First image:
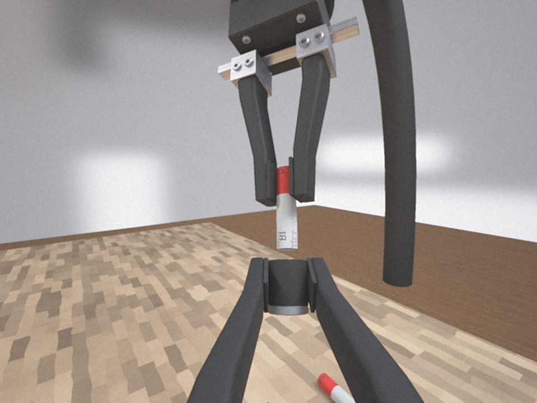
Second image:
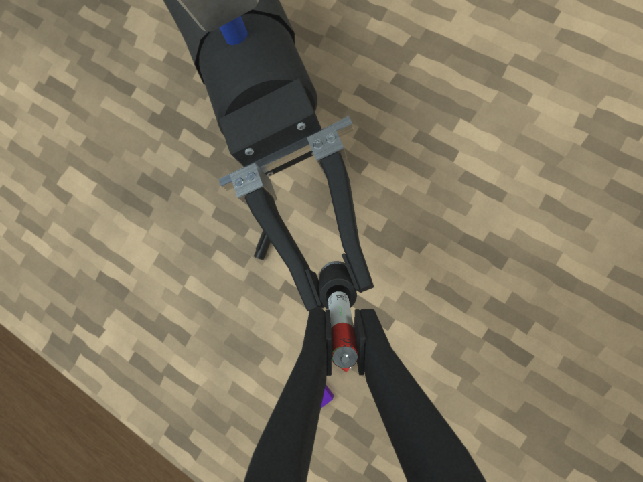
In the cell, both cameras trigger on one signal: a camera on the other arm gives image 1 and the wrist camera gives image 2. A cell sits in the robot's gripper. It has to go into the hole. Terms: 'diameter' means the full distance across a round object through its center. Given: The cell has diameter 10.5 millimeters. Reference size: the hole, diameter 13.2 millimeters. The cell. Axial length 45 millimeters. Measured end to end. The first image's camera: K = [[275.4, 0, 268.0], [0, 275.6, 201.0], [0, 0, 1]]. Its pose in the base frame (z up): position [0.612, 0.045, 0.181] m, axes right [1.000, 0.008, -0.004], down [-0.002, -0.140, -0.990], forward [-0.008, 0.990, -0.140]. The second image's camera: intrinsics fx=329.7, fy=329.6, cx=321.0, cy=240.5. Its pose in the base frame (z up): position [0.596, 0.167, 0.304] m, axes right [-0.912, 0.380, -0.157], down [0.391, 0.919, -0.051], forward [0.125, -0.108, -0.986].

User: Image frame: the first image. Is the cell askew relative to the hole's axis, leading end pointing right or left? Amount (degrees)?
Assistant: 0°

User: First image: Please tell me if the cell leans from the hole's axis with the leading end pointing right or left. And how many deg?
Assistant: 0°
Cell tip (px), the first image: (287, 249)
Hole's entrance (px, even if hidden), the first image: (287, 260)
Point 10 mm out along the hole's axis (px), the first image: (287, 240)
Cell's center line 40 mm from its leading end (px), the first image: (285, 175)
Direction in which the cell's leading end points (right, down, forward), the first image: [0.00, 0.96, -0.27]
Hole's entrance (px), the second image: (338, 296)
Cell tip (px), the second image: (338, 300)
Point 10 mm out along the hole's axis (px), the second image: (339, 305)
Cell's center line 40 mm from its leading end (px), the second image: (344, 350)
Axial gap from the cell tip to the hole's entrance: 5.1 mm
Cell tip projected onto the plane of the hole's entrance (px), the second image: (337, 295)
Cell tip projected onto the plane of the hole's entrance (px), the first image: (287, 260)
